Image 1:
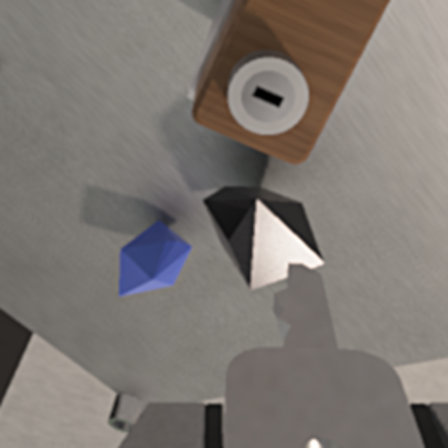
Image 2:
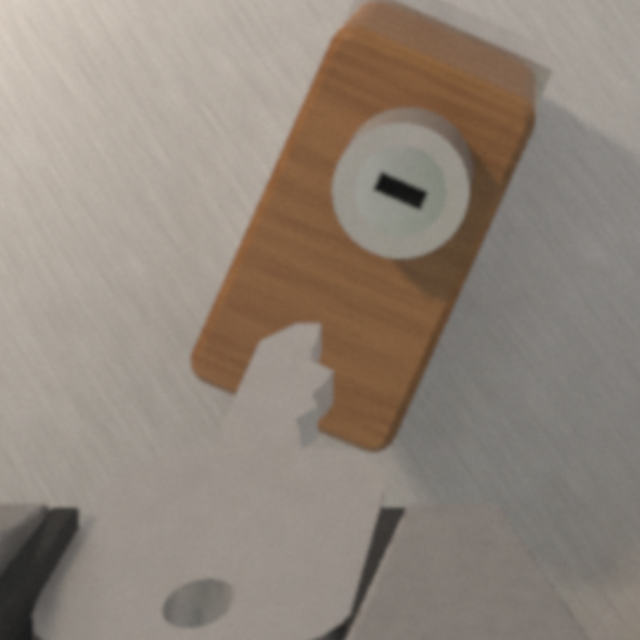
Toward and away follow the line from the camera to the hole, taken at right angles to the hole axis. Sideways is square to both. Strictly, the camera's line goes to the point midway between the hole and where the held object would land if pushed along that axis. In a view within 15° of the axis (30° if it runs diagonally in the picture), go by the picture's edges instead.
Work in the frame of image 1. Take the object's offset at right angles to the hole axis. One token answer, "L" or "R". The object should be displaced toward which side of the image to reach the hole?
R
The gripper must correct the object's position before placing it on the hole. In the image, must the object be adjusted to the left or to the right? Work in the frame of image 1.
To the right
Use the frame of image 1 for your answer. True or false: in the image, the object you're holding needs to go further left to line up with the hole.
False
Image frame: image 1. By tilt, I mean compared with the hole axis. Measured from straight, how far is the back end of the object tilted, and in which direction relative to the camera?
1.8°, toward the camera
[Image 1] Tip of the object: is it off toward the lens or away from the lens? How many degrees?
Away from the lens, 1.8°
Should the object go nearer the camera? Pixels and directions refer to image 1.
Yes
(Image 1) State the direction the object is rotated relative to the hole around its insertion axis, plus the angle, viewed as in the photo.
counterclockwise, 24.1°
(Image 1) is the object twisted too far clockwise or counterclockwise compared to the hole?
counterclockwise
